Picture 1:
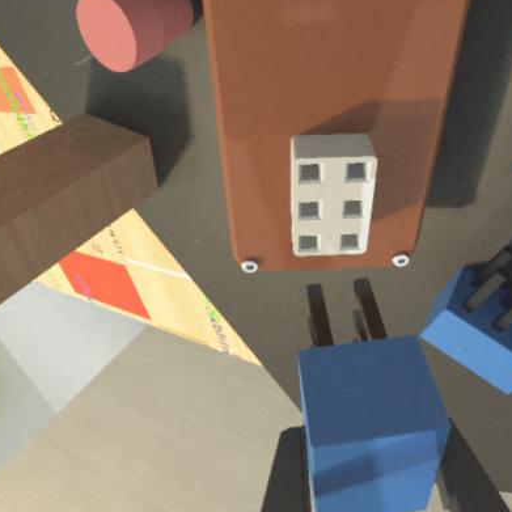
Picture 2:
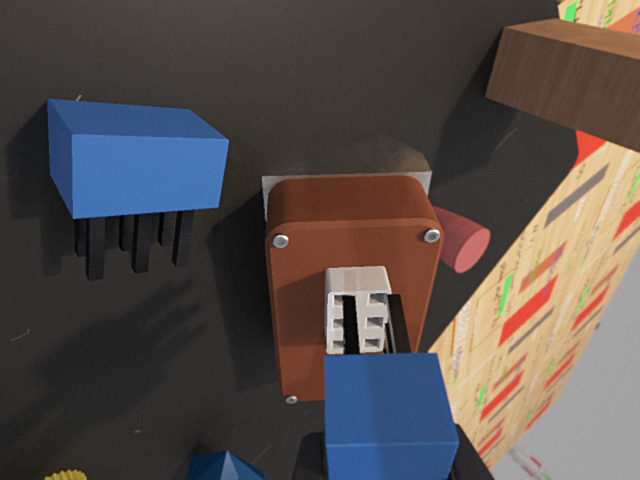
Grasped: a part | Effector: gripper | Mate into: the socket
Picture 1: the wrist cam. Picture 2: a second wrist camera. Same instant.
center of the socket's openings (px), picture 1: (332, 210)
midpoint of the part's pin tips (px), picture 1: (337, 316)
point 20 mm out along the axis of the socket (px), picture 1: (342, 261)
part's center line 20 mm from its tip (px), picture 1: (352, 383)
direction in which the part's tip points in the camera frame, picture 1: [-0.12, -0.61, 0.78]
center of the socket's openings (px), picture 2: (357, 323)
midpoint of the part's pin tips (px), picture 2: (369, 327)
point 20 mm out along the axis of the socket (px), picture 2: (365, 372)
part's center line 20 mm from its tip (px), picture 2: (376, 390)
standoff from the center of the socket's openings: 19.3 mm
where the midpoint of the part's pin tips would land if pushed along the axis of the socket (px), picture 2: (360, 280)
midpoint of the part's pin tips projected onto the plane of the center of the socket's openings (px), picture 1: (329, 266)
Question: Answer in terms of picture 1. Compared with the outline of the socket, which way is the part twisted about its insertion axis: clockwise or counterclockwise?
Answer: It's twisted counterclockwise.
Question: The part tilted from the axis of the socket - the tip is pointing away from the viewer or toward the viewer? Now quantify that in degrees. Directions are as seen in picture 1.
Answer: 0°
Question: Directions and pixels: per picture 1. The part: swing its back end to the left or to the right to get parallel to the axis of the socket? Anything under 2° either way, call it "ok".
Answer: left
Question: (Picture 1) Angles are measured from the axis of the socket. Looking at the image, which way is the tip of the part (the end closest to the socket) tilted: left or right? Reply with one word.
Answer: left
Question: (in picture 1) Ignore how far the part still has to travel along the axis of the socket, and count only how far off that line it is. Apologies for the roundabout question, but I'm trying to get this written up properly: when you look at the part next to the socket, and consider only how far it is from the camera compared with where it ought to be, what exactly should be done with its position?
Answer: Move it closer to the camera
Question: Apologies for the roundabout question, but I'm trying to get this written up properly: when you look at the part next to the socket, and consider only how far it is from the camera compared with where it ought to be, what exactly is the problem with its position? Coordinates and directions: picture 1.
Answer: It's too far from the camera
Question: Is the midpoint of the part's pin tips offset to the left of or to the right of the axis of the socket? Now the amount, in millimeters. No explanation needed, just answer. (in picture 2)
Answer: 3.7 mm right
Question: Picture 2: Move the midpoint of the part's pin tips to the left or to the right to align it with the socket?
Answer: left
